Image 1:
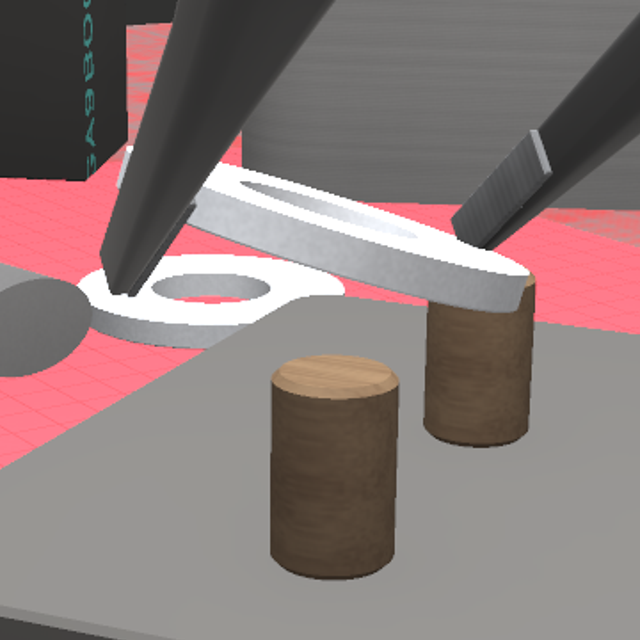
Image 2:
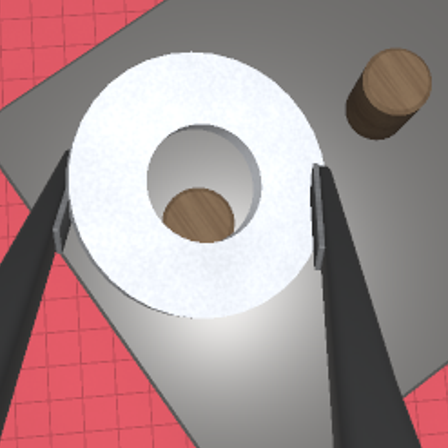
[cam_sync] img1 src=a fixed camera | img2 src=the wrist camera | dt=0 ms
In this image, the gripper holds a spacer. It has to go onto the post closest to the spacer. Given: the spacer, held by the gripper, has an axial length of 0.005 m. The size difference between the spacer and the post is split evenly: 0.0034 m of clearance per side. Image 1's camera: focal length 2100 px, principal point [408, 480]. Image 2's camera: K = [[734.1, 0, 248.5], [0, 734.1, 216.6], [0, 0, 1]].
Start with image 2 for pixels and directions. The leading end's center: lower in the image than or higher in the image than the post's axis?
Higher
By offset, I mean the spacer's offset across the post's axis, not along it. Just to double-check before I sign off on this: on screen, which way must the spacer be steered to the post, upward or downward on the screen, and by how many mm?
Downward, 5.1 mm
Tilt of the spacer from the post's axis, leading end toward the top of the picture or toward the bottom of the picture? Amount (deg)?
1 degree up
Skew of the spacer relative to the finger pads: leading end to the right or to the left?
Left
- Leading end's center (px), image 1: [318, 247]
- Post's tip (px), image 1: [335, 371]
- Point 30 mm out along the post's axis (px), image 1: [340, 115]
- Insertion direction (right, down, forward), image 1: [-0.03, 0.94, 0.35]
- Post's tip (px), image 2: [198, 222]
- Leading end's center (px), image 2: [198, 186]
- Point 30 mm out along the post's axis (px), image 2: [193, 199]
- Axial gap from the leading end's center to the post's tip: 13.7 mm
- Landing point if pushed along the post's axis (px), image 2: [200, 198]
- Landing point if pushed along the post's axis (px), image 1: [316, 359]
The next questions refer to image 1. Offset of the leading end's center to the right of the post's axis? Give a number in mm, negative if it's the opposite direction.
-2.3
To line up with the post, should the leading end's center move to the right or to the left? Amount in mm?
2.3 mm right
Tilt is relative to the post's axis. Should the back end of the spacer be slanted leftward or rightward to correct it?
It should be slanted leftward.
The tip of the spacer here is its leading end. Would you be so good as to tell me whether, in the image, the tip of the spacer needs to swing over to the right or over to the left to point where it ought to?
It needs to swing 16° over to the right.
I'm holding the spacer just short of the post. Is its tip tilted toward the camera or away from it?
Toward the camera.
